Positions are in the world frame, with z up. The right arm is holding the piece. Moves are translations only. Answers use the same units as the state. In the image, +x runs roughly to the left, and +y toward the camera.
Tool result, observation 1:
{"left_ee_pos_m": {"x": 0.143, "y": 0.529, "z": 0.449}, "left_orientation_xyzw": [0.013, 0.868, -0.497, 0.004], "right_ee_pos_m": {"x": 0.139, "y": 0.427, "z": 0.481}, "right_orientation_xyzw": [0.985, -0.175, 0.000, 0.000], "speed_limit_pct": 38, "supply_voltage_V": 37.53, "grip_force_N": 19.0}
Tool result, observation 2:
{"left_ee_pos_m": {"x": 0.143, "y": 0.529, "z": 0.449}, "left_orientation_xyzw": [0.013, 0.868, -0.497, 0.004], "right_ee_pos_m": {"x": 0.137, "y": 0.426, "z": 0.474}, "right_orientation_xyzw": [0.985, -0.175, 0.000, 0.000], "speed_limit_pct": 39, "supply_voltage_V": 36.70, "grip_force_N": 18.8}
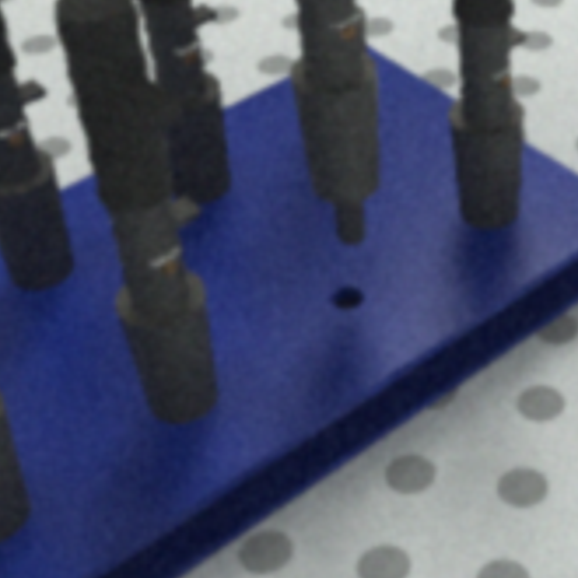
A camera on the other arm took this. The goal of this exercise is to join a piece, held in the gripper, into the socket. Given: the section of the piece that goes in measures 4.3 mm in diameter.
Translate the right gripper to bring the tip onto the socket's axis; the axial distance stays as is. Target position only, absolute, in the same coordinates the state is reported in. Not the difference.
{"x": 0.139, "y": 0.427, "z": 0.474}
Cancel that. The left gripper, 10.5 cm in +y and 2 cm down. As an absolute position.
{"x": 0.143, "y": 0.634, "z": 0.429}
